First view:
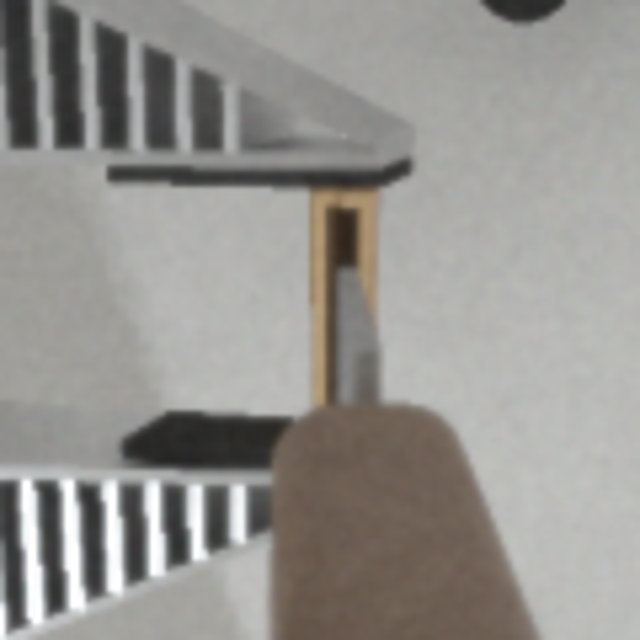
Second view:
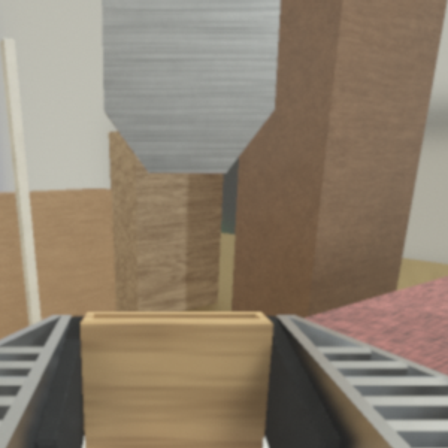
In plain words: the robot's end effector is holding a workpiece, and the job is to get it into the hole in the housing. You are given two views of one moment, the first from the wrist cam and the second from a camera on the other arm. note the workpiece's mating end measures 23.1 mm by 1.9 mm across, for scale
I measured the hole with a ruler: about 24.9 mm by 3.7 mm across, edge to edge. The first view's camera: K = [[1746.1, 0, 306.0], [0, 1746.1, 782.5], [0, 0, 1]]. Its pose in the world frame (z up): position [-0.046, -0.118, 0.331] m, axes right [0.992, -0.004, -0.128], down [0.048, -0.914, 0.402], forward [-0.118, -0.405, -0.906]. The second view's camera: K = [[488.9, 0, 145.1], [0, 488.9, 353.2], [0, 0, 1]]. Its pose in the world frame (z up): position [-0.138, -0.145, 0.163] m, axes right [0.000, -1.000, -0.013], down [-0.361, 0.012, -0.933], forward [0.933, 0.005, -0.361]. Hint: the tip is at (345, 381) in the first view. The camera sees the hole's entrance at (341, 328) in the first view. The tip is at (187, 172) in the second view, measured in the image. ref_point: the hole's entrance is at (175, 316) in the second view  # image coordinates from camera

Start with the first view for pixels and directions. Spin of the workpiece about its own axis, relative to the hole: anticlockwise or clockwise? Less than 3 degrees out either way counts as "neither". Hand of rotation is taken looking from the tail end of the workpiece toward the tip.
neither
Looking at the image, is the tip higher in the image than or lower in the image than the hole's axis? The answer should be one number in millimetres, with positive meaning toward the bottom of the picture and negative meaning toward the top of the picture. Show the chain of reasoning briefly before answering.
Tip at (345, 381), hole at (341, 328)
Gap along the axis ≈ 20.3 mm
Pushed straight in, it lands at (352, 341)
Its miss has a component of 13.1 px toward the bottom of the picture
Scale that way ≈ 9.48 px/mm
Offset = 13.1 / 9.48 = 1.4 mm
=> 1.4
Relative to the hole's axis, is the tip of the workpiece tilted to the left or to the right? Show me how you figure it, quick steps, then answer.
Tip at (345, 381)
50 mm back along its center line: (370, 527)
If it were straight, that would be at (315, 528)
The difference has a component of 54.6 px to the right
At about 14.12 px/mm, that's 54.6 / 14.12 = 3.9 mm
Its tail end leans asin(3.9 / 50) = 4° that way, so its tip points to the left
=> Left
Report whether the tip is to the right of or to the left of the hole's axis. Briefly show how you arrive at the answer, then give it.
Tip at (345, 381), hole at (341, 328)
Gap along the axis ≈ 20.3 mm
Pushed straight in, it lands at (352, 341)
Its miss has a component of 11.6 px to the right
Scale that way ≈ 9.33 px/mm
Offset = 11.6 / 9.33 = 1.2 mm
=> Right
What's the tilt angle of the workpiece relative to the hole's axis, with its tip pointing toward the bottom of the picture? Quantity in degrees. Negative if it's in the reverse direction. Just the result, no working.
0
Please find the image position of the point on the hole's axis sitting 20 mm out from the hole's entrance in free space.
(332, 365)
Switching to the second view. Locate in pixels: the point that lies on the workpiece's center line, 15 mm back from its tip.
(189, 54)
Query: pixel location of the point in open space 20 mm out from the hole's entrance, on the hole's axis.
(178, 174)
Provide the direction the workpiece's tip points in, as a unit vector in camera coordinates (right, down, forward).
[0.00, 0.97, 0.22]
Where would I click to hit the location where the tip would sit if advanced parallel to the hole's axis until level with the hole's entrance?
(184, 314)
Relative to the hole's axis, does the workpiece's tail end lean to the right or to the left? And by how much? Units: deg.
0 degrees
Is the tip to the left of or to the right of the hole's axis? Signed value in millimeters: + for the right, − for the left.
1.3
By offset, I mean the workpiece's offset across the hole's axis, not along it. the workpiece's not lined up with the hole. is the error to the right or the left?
to the right
